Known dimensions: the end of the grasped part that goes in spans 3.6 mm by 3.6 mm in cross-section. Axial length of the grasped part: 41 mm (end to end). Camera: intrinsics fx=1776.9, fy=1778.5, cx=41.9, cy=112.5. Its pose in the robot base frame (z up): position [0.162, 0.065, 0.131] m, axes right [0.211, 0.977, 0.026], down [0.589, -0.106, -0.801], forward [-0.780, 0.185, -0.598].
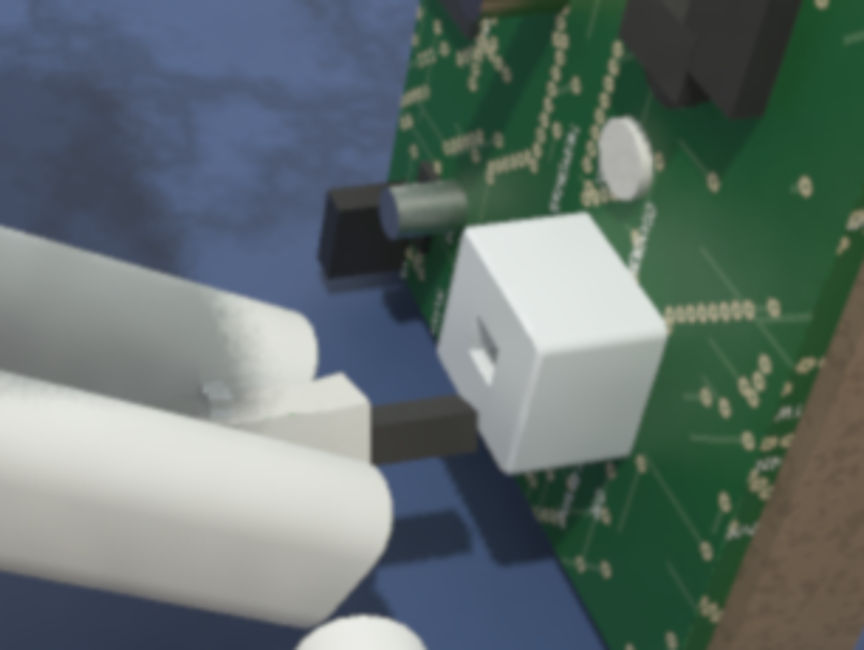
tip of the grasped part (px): (468, 421)
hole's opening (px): (483, 350)
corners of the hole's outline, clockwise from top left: (478, 316), (498, 349), (489, 384), (470, 351)
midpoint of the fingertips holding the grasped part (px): (302, 464)
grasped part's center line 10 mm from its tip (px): (355, 438)
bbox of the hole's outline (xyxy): [470, 316, 498, 384]
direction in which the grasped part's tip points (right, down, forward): [0.98, -0.11, 0.18]
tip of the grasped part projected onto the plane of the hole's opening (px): (491, 418)
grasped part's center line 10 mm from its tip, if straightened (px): (355, 438)
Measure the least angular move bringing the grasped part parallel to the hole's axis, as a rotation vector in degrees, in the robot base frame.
[0, 0, 0]
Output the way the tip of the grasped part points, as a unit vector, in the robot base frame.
[0.00, 1.00, 0.00]
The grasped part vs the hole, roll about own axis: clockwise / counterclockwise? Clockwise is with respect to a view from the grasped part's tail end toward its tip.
counterclockwise
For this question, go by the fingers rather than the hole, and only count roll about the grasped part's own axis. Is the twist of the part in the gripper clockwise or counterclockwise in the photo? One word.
counterclockwise
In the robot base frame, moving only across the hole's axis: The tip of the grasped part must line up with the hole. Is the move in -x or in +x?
-x
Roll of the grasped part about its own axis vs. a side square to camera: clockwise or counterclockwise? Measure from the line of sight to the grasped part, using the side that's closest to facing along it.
clockwise
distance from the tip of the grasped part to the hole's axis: 6 mm
